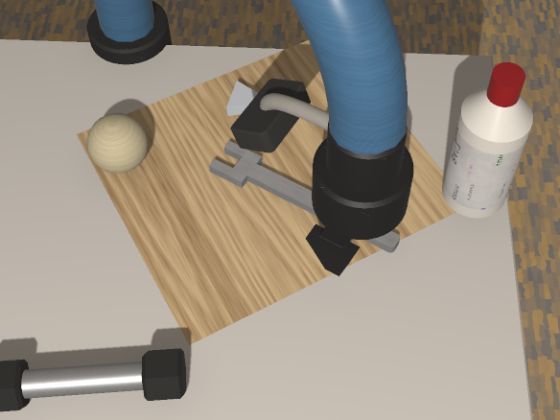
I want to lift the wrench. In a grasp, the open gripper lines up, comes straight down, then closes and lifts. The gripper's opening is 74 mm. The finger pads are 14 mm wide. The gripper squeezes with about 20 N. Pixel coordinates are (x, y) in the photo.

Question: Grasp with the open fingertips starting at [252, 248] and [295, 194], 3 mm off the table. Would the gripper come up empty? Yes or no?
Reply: Yes
